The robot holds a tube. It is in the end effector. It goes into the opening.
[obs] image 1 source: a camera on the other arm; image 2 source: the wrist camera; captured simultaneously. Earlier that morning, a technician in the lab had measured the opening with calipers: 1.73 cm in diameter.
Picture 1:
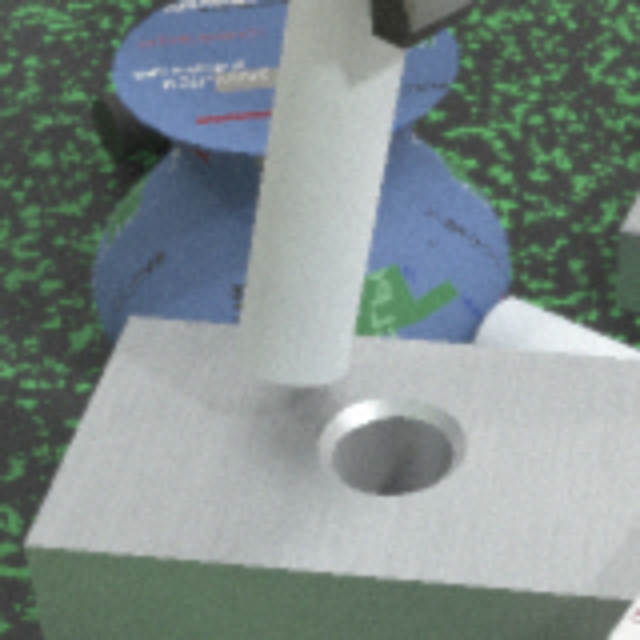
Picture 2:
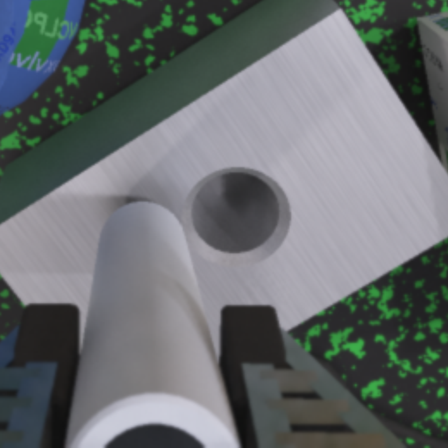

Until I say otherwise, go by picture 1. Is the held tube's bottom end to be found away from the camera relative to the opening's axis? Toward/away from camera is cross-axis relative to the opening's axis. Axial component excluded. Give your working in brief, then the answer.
Picture 1: tip at (291, 357), opening at (392, 445)
Picture 2: tip at (142, 245), opening at (236, 217)
Let g be the gap along the axis, d the offset away from picture 1's camera, and s the offset to the right in picture 1
s ≈ -13.3 mm
In picture 1 it looks 13.4 mm out along the axis: 0.75 g + 0.66 d + 0.02 s = 13.4
In picture 2 it looks 1.7 mm out along the axis: 0.48 g - 0.71 d - 0.52 s = 1.7
Solving: g = 7.4 mm, d = 12.3 mm
Final answer: yes
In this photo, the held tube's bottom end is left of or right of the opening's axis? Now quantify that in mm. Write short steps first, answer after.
Tip at (291, 357), opening at (392, 445)
Gap along the axis ≈ 7.4 mm
Pushed straight in, it lands at (295, 397)
Its miss has a component of 93.4 px left
Scale that way ≈ 7.0 px/mm
Offset = 93.4 / 7.0 = 13.3 mm
Final answer: left, 13.3 mm
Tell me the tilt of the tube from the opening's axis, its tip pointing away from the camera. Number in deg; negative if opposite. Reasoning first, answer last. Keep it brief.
If it were straight, the tube would be seen about 52° from end-on
It's seen about 61° from end-on
Its tail end leans 61 - 52 = 9° away from the camera, so its tip points toward the camera
Final answer: -9
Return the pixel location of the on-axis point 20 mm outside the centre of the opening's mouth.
(386, 334)
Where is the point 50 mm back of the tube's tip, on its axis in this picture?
(347, 32)
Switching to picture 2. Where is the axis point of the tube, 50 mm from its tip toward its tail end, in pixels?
(147, 351)
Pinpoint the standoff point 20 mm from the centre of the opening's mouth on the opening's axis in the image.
(248, 275)
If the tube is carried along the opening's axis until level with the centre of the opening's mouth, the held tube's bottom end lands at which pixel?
(142, 225)
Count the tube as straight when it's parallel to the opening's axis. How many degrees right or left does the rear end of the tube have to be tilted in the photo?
3° left.
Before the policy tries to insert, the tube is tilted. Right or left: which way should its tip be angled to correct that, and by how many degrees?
Right, 3 degrees
